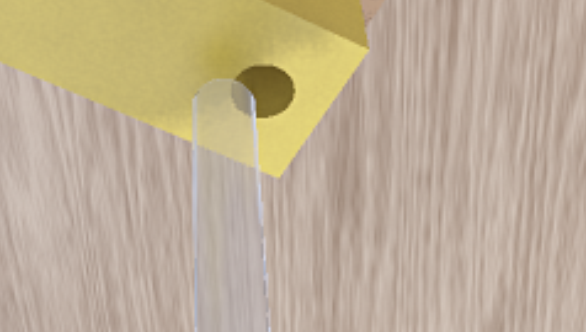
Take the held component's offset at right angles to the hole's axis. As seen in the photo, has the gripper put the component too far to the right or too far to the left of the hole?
It has put it too far to the left.
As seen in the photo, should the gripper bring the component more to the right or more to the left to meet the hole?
It should bring it more to the right.
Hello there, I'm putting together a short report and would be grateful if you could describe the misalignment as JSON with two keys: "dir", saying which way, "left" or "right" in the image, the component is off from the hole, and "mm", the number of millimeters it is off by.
{"dir": "left", "mm": 5.5}
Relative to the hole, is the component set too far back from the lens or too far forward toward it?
Too far forward toward the lens, 2.0 mm.
